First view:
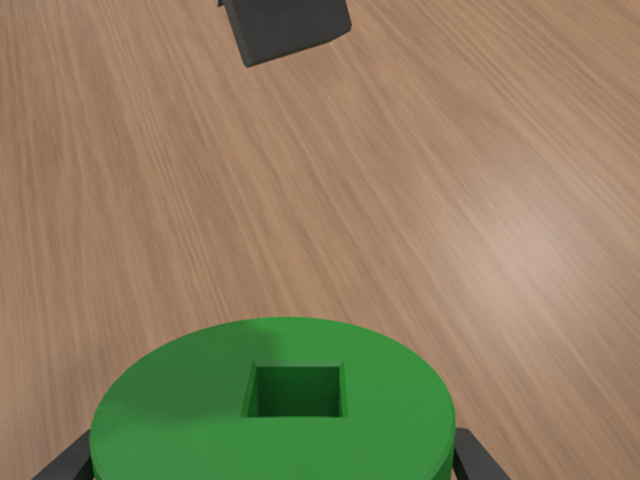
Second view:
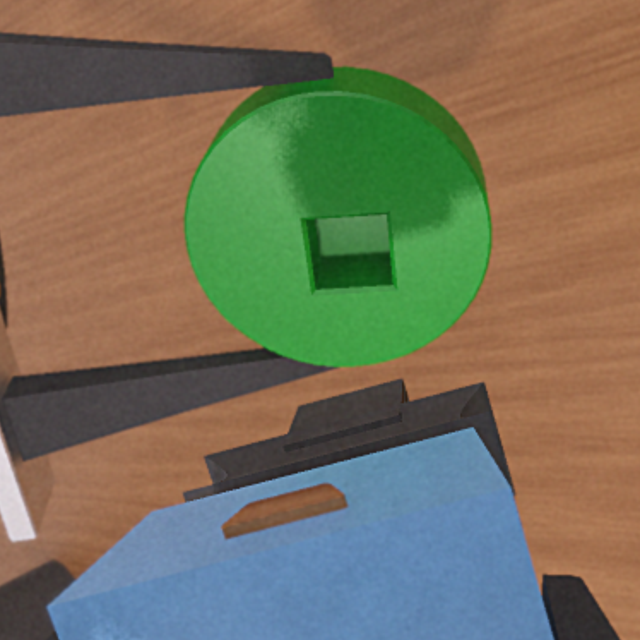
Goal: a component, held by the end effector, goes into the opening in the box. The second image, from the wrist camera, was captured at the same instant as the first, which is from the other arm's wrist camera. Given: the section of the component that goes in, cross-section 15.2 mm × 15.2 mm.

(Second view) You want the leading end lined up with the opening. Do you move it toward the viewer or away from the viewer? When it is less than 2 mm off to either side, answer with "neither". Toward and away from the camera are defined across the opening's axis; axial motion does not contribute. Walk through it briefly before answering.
The second view: leading end at [366, 439], opening at [350, 255]
The first view: leading end at [295, 51], opening at [296, 386]
Let g be the gap along the axis, d the offset away from the second view's camera, and s the offset to the right in the second view
s ≈ 6.1 mm
In the second view it looks 25.4 mm out along the axis: 0.48 g + 0.88 d - 0.03 s = 25.4
In the first view it looks 49.7 mm out along the axis: 0.83 g - 0.14 d + 0.53 s = 49.7
Solving: g = 55.8 mm, d = -1.3 mm
Answer: neither

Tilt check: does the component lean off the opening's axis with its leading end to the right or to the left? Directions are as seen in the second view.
Right

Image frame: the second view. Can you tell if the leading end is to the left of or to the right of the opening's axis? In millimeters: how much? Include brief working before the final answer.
Leading end at [366, 439], opening at [350, 255]
Gap along the axis ≈ 55.5 mm
Pushed straight in, it lands at [381, 254]
Its miss has a component of 31.1 px to the right
Scale that way ≈ 5.13 px/mm
Offset = 31.1 / 5.13 = 6.1 mm
Answer: Right, 6.1 mm

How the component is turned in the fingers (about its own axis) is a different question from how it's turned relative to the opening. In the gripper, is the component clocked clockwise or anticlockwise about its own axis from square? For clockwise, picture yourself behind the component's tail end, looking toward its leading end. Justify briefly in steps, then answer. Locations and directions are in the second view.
Across its leading end, its midline runs from [317, 452] to [415, 426]
Square in the fingers, that would run from [315, 438] to [417, 440]
So it's rolled about 17° anticlockwise
Answer: Anticlockwise

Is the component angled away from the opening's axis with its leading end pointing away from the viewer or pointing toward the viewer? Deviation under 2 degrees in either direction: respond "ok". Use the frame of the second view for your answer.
Away

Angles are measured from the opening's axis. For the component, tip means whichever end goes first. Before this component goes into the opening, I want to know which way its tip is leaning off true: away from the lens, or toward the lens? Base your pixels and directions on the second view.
Away from the lens

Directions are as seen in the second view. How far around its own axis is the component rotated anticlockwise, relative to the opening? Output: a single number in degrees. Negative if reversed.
12

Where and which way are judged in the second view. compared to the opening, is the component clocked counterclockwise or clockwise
counterclockwise
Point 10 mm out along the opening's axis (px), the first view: [295, 335]
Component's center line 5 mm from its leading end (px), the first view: [284, 17]
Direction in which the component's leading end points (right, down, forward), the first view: [0.29, 0.91, 0.29]
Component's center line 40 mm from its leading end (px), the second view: [339, 598]
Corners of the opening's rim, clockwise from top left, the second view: [305, 221], [386, 216], [393, 287], [315, 292]
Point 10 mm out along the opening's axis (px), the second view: [346, 280]
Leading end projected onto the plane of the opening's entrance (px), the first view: [299, 367]

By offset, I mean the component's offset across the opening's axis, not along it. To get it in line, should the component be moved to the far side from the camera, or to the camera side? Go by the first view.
To the camera side, 6.1 mm.

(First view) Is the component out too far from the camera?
Yes
